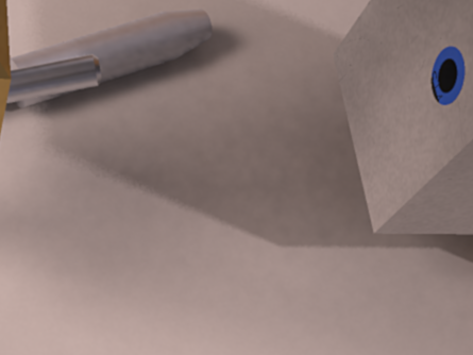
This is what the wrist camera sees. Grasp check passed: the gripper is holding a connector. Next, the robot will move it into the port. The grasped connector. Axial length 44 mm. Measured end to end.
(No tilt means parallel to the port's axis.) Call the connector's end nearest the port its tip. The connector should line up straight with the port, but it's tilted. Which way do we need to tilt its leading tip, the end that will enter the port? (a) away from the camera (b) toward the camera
a

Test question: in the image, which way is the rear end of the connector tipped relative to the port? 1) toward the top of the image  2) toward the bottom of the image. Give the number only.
2
